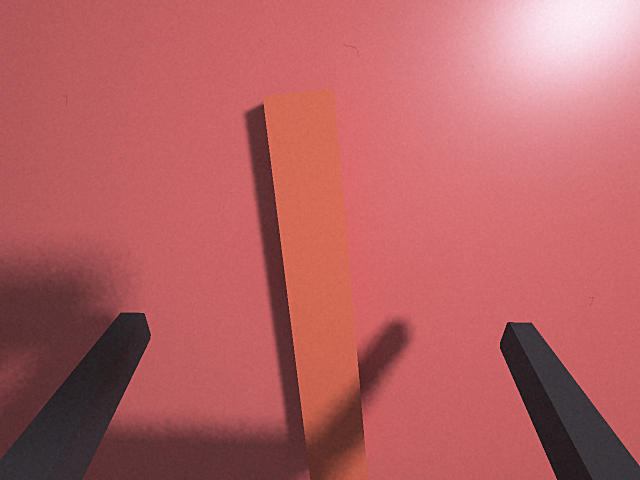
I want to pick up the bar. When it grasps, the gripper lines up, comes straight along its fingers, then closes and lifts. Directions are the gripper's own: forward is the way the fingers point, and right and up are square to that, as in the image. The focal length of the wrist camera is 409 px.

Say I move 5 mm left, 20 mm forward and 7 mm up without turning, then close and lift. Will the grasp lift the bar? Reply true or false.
false

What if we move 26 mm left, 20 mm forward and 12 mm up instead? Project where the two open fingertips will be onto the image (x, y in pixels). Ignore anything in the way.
[85, 253] and [412, 261]
